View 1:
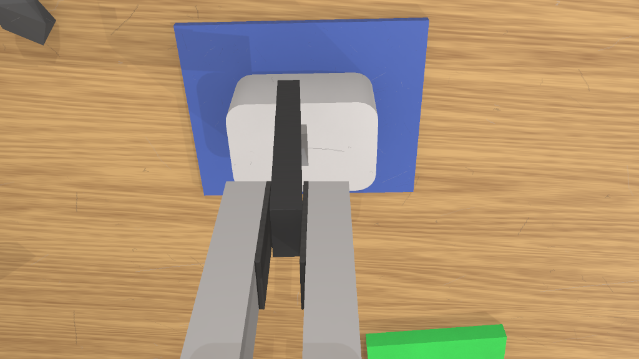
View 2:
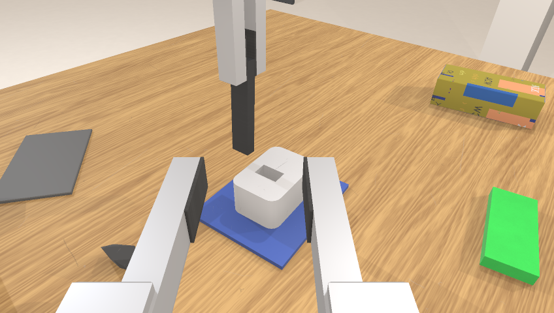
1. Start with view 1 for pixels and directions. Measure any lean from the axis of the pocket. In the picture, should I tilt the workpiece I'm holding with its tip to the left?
No

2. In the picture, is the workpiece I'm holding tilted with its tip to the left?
Yes

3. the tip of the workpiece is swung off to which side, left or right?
left

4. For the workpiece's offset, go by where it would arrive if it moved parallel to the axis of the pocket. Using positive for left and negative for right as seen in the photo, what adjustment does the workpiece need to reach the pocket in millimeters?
-3 mm

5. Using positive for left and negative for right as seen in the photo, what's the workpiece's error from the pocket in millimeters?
+3 mm

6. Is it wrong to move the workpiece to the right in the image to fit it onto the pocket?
No

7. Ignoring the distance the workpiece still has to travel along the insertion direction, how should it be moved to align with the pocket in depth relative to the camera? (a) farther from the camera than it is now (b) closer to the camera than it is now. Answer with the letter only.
a
